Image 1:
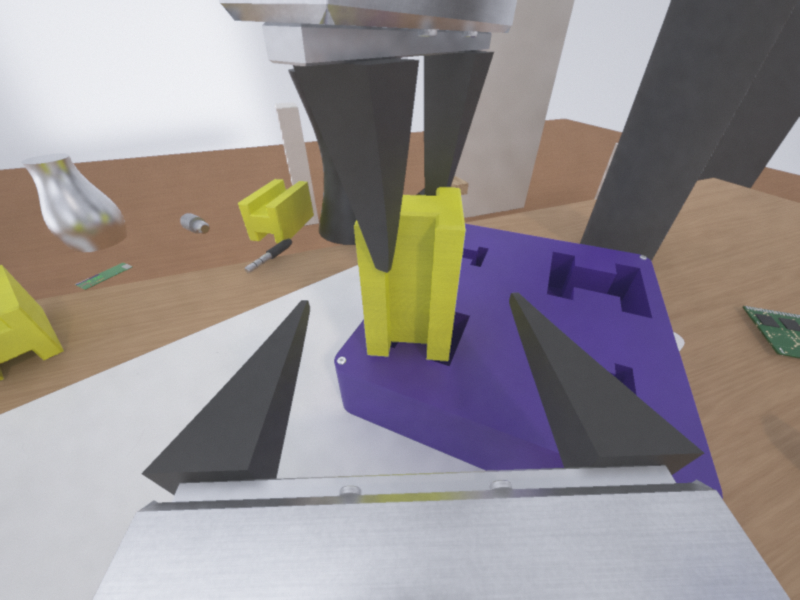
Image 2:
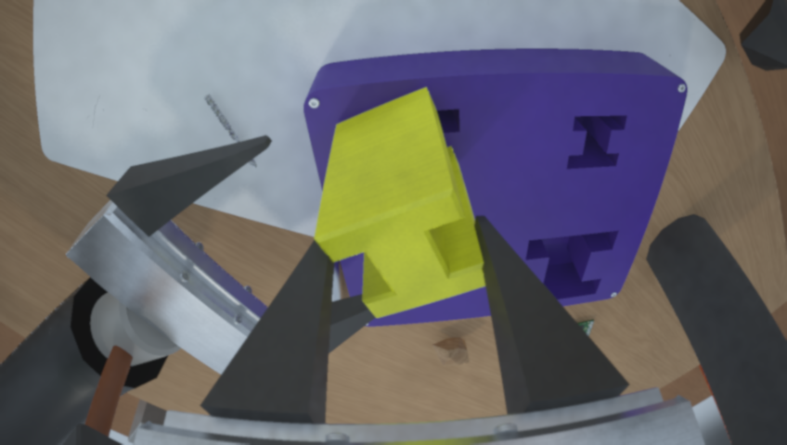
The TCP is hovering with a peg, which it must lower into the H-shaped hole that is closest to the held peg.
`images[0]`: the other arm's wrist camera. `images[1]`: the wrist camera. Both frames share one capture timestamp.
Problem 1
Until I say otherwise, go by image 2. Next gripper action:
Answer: Twist the peg 18 degrees clockwise, as seen from its back end. Shift the peg 6 mm to the right and 7 mm further from the camera. Then push it straight in.

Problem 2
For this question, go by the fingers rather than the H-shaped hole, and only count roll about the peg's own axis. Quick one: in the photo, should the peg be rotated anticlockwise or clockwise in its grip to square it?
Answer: It should be rotated clockwise in its grip.

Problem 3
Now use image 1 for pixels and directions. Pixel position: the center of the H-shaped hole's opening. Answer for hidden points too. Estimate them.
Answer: [425, 328]

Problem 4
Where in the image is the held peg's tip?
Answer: [410, 331]

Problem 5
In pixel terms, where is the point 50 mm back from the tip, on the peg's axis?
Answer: [411, 253]

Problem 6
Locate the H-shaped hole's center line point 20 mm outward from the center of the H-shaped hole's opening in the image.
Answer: [426, 301]

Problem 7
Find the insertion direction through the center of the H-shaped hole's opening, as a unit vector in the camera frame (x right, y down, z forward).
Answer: [0.01, 0.78, 0.63]

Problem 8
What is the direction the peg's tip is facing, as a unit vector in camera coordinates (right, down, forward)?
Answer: [0.01, 0.78, 0.63]

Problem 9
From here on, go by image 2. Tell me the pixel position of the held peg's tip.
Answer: [399, 143]

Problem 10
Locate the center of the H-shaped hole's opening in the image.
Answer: [414, 154]

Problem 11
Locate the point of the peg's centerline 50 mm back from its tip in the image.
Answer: [405, 214]

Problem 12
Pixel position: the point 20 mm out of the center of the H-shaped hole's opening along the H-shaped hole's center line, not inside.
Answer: [417, 178]

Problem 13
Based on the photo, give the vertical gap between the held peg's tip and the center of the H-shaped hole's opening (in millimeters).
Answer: 1 mm

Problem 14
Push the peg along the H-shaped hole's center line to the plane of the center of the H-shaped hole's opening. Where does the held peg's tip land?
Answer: [399, 142]

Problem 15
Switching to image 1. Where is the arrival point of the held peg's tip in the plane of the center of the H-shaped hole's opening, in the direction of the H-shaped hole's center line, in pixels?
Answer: [410, 331]
